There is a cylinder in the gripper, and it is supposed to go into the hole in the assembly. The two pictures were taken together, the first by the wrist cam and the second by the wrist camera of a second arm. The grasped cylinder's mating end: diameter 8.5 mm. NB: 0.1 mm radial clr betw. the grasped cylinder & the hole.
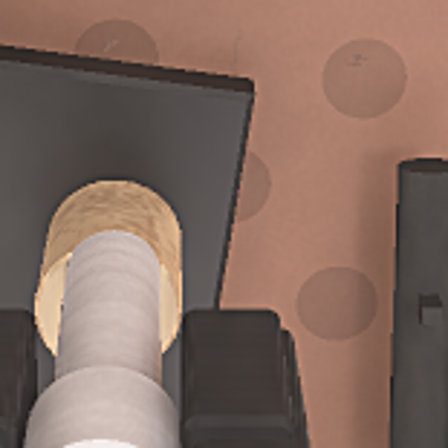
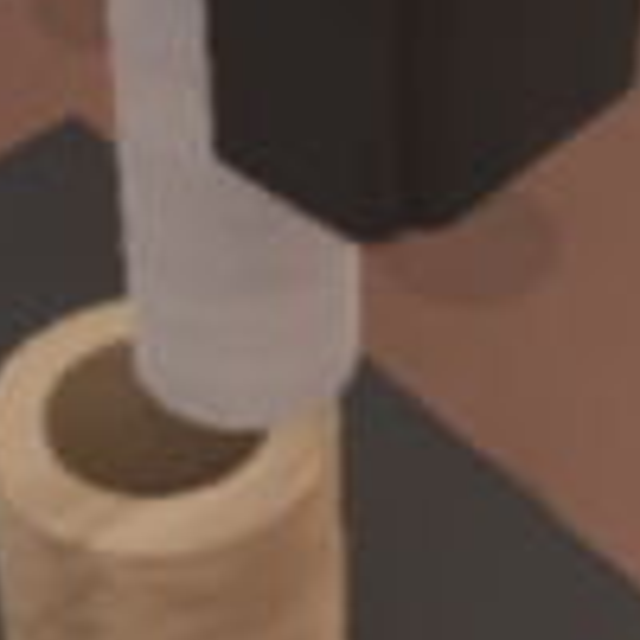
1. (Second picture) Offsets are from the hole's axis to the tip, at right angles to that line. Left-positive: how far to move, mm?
3.5 mm
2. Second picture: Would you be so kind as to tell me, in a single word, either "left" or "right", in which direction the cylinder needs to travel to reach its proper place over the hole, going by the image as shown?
left
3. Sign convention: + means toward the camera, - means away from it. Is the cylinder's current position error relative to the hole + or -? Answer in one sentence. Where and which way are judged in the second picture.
The error is -.
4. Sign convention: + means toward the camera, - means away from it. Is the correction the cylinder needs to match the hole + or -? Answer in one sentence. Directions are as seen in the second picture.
The correction is +.
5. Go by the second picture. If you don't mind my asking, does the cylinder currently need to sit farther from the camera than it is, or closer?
closer
